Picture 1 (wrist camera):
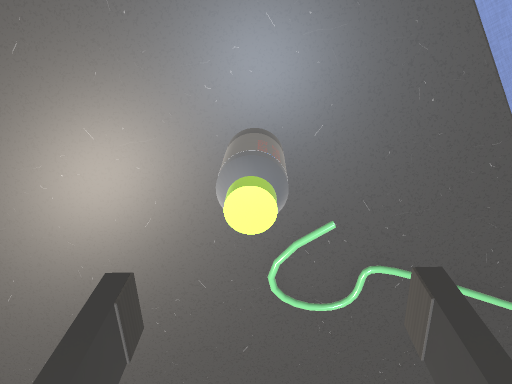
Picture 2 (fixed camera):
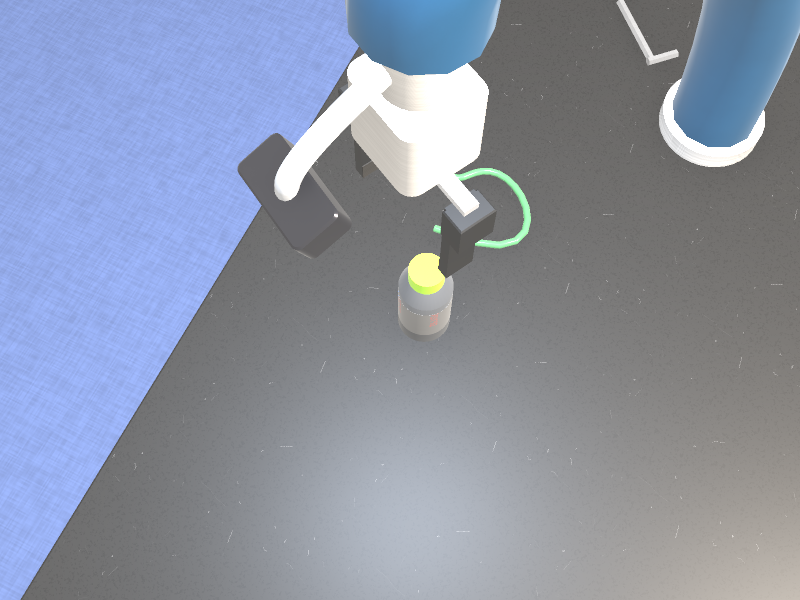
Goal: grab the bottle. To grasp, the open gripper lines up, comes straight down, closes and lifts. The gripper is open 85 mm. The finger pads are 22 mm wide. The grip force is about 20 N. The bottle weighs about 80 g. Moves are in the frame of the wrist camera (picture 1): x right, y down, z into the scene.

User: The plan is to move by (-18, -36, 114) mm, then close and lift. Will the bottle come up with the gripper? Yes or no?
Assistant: Yes
